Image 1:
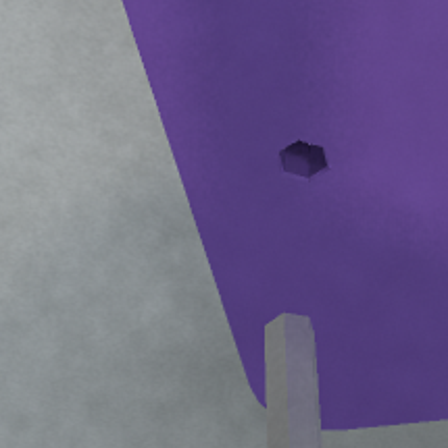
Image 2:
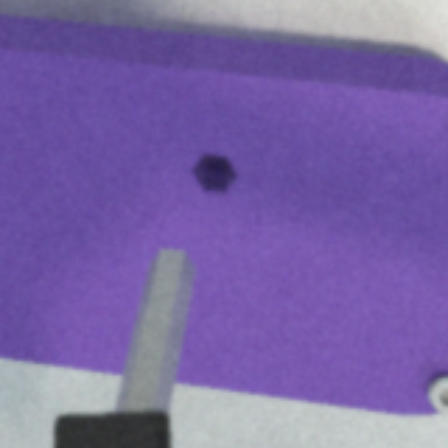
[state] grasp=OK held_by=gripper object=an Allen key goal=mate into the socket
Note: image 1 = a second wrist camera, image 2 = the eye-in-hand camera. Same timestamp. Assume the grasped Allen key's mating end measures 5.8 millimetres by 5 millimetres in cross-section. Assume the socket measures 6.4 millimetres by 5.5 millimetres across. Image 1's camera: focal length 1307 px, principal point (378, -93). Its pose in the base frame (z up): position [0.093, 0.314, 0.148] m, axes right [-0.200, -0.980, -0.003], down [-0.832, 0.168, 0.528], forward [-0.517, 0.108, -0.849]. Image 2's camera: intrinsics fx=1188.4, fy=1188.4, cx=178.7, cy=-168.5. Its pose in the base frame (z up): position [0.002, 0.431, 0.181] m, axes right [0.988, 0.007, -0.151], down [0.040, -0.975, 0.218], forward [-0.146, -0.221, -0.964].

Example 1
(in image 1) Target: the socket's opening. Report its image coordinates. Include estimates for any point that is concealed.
(303, 161)
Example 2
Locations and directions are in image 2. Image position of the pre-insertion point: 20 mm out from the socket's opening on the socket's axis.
(194, 253)
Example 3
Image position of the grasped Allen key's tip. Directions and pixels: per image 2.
(172, 264)
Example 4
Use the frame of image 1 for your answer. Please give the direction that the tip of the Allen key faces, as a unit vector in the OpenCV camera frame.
[-0.09, -0.49, 0.86]
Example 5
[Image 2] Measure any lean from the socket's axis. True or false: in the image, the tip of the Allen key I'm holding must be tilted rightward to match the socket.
True
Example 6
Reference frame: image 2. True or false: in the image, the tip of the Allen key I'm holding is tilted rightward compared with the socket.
False
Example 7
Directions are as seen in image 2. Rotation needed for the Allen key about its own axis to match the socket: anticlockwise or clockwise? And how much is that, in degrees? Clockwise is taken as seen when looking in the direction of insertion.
clockwise, 1.0°
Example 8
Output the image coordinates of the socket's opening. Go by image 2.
(213, 174)
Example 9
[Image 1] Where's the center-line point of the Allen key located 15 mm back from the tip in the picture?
(294, 443)
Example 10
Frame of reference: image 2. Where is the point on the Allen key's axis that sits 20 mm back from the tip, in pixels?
(146, 387)
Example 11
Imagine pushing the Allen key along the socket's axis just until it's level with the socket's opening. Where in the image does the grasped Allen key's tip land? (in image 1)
(301, 174)
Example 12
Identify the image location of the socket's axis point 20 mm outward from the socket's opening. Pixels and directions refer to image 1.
(293, 285)
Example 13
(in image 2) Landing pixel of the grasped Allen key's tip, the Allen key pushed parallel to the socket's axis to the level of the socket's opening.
(199, 168)
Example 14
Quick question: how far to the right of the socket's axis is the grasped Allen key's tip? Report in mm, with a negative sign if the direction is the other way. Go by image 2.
-2.2
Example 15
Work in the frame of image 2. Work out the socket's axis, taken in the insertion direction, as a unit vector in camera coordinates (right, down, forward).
[0.15, -0.22, 0.96]
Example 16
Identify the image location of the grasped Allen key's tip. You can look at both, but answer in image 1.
(289, 328)
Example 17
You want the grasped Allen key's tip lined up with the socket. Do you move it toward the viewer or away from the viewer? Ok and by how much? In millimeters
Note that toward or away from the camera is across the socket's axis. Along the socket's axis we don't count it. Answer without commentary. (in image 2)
away, 0.3 mm
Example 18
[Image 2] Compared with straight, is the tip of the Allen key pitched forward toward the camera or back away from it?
The tip is pitched forward toward the camera.
